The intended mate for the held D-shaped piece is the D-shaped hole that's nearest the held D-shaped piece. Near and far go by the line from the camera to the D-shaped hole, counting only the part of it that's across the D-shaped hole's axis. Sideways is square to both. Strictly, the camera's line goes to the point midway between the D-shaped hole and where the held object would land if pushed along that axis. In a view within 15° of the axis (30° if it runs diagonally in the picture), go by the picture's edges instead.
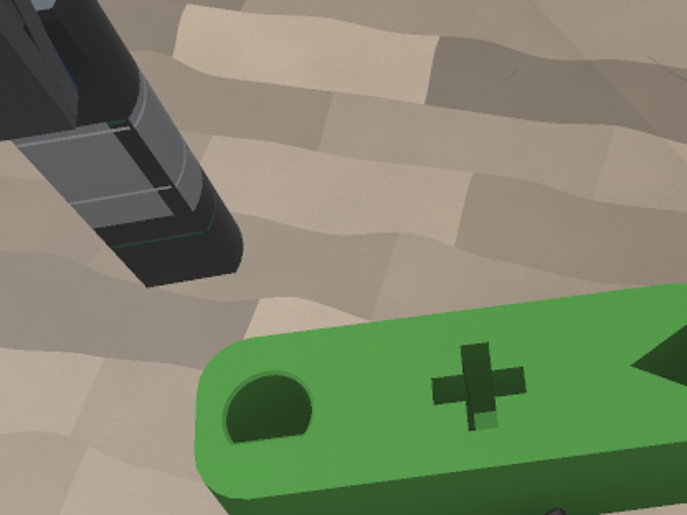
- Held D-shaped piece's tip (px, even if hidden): (191, 253)
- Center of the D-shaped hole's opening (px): (268, 413)
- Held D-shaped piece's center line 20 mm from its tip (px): (150, 199)
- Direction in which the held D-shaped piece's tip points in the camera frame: [0.03, 0.43, 0.90]
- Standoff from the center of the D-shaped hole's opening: 67.3 mm
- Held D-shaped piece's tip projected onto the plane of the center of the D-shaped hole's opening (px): (285, 428)
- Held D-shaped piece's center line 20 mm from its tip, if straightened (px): (150, 178)
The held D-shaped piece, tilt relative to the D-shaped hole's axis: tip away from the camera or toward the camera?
Away
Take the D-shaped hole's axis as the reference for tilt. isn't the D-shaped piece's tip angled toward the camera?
no
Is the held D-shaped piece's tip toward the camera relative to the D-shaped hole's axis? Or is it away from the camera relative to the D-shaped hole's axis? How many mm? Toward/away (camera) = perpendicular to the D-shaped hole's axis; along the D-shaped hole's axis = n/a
4.8 mm toward
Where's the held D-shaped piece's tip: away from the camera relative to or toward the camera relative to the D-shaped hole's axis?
Toward
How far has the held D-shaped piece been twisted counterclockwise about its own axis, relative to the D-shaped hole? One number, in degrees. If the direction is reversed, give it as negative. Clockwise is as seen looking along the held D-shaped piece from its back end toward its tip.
3
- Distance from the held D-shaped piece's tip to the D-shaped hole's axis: 5.0 mm
